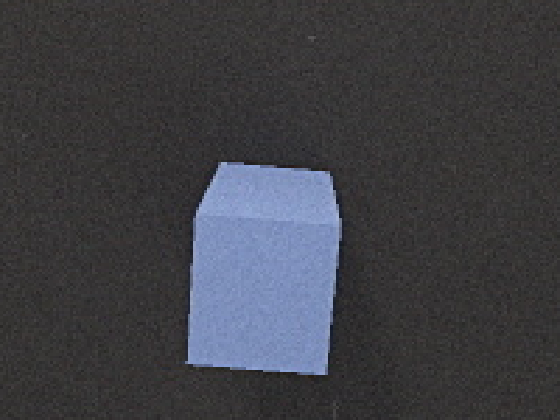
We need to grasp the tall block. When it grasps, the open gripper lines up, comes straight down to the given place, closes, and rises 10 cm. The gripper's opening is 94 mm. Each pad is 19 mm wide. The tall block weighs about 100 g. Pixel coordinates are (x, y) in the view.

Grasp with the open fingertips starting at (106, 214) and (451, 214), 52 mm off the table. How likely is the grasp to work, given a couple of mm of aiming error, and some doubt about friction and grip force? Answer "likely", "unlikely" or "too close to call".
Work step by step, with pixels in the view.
Way in: clear.
The fingers overlap it by 36 mm from their tips.
Width at the pads: 35 mm
Once gripped, the pads press on it head-on.
Weight: about 100 g
Center of mass: (267, 256), 15 mm horizontally from the middle of where it's gripped
The pads can hold that.
Answer: likely
